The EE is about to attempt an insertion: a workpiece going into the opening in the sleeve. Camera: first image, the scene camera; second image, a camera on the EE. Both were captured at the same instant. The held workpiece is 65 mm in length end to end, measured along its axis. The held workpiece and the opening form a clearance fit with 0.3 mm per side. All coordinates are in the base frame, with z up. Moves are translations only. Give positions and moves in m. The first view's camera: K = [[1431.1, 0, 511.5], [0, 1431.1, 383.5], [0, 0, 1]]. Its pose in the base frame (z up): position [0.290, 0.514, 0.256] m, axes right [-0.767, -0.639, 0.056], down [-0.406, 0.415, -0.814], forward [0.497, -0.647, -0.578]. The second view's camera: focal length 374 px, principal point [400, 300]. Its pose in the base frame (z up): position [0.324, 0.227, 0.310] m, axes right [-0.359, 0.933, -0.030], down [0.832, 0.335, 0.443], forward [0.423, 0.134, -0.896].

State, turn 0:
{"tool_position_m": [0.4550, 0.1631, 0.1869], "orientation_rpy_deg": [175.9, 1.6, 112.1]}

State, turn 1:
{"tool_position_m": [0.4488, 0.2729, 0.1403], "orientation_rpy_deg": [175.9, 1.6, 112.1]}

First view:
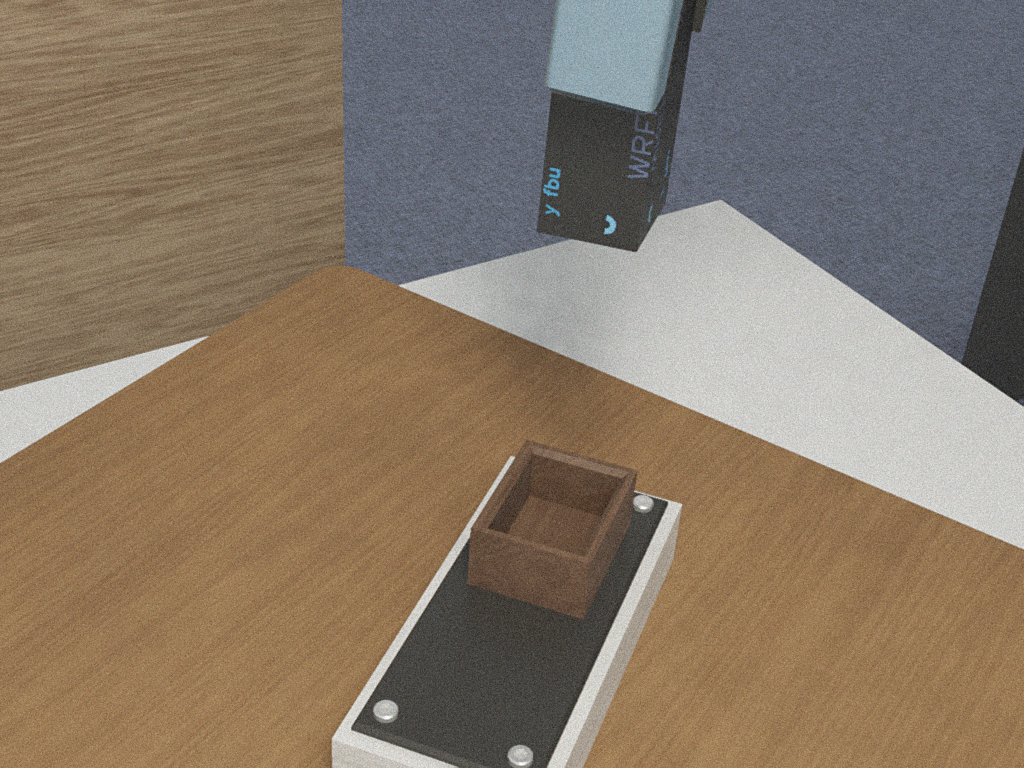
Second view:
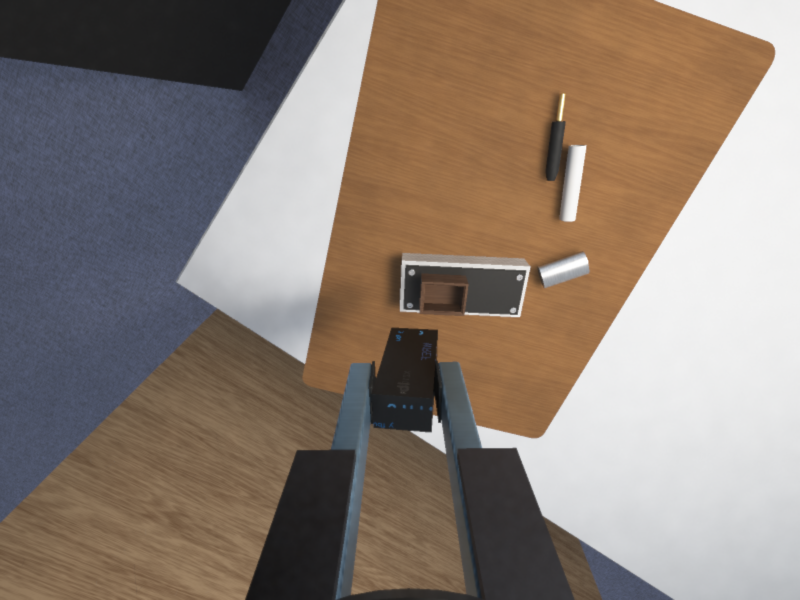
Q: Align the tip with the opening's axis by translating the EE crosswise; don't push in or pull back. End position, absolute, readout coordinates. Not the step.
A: [0.4391, 0.2944, 0.1403]

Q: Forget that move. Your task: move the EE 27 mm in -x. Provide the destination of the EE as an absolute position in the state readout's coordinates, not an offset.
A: [0.4218, 0.2729, 0.1403]
